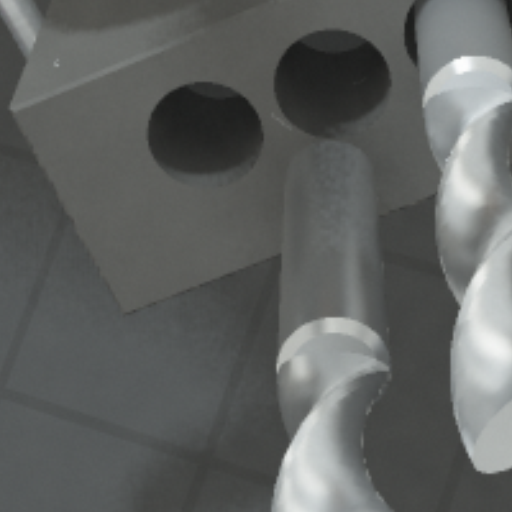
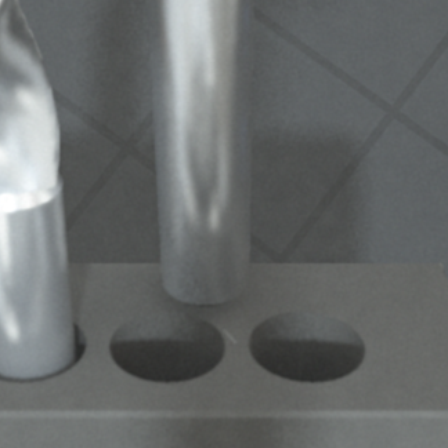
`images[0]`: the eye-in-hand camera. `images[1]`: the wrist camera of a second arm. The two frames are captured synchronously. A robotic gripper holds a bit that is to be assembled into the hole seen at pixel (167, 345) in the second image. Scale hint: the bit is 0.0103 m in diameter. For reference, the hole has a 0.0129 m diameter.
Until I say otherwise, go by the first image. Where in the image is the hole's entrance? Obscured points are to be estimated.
[332, 84]

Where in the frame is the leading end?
[330, 180]

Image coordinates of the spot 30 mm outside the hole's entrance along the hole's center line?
[331, 202]

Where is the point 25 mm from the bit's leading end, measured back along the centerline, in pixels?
[332, 270]

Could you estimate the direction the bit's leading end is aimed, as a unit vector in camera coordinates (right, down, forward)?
[-0.01, -0.41, 0.91]

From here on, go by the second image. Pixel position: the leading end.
[205, 284]

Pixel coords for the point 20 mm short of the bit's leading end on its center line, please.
[202, 133]

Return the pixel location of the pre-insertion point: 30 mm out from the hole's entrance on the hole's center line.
[166, 92]

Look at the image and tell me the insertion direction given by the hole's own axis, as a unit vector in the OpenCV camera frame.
[0.00, 0.80, 0.60]

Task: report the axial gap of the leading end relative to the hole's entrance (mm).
1.5

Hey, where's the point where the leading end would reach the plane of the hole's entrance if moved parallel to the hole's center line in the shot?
[205, 295]

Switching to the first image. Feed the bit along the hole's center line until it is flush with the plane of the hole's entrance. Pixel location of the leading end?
[330, 174]

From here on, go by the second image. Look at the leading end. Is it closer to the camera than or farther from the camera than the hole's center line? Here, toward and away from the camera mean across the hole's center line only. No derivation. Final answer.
Farther

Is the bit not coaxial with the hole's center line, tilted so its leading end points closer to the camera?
No

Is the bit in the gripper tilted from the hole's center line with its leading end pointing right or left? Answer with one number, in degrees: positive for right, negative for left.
2

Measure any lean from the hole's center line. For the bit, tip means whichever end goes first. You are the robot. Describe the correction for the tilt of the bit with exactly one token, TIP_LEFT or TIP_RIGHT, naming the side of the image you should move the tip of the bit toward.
TIP_LEFT

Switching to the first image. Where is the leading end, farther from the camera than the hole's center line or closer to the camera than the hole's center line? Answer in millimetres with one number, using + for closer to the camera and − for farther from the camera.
-10.8

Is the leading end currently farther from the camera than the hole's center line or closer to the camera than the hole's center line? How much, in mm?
10.8 mm farther
